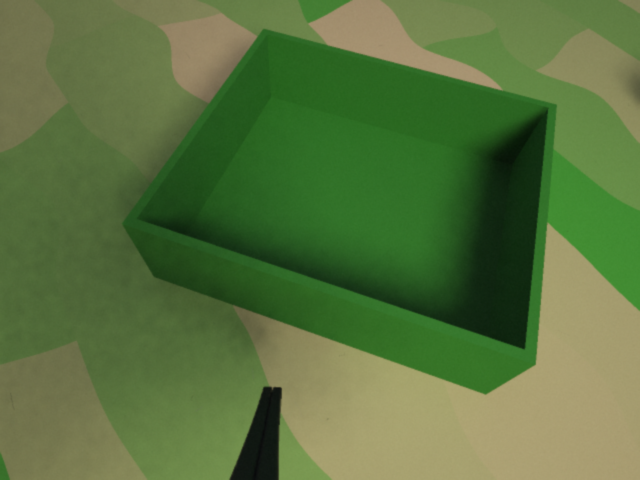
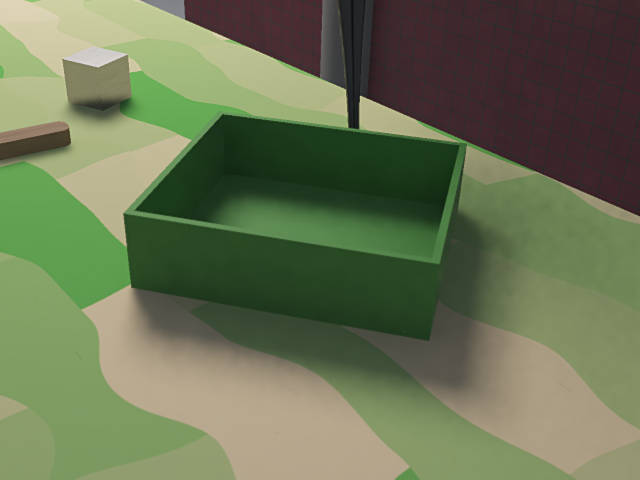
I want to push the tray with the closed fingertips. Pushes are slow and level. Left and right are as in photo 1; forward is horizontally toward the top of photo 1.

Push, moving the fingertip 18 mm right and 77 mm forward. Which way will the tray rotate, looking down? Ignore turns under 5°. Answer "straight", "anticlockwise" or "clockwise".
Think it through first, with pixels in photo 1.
The push goes from [272, 393] to [322, 219].
In photo 1, it goes mostly up.
The center of mass is at [358, 198]. Projected to the push's height, it's at [360, 186].
The push's line passes left of the center of mass.
Pushing up, left of the center of mass, turns it clockwise.
Answer: clockwise

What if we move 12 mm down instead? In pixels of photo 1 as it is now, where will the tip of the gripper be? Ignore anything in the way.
[274, 400]

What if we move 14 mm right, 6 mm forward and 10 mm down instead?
[310, 384]

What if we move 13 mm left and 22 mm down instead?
[243, 405]

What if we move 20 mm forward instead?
[275, 339]

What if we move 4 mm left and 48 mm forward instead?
[269, 275]
